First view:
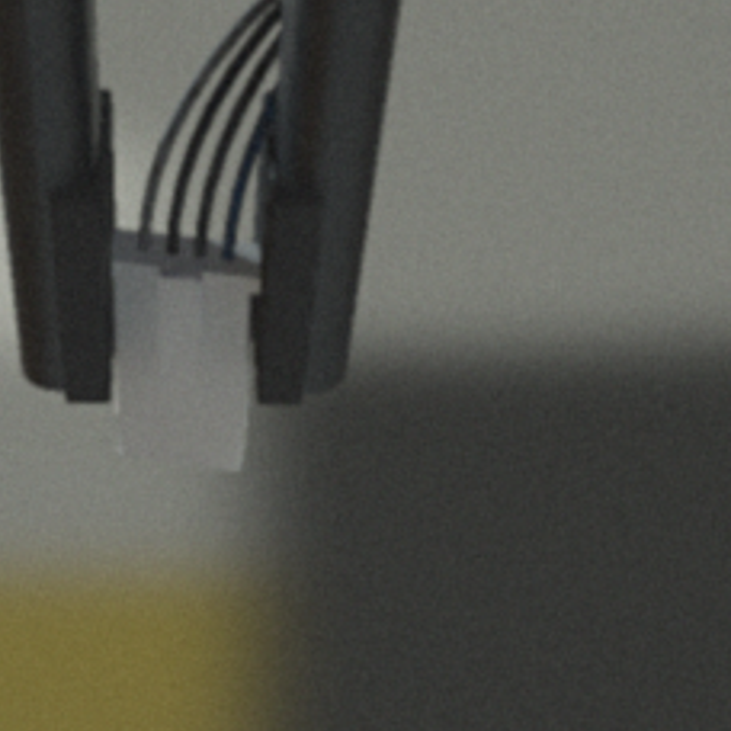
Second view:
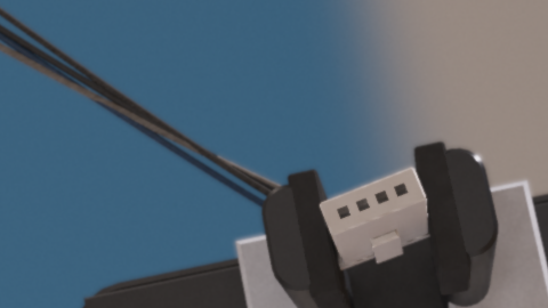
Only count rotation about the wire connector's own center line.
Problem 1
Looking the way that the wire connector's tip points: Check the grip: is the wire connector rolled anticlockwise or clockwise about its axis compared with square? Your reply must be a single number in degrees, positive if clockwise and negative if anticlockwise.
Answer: 9.9
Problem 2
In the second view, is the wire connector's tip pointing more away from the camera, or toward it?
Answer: toward
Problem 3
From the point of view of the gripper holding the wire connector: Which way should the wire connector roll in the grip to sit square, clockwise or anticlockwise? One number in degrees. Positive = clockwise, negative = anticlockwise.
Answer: -9.9
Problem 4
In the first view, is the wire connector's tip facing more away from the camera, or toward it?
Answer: away
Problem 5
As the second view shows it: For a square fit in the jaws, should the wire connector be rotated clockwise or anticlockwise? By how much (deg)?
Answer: 9.9° clockwise
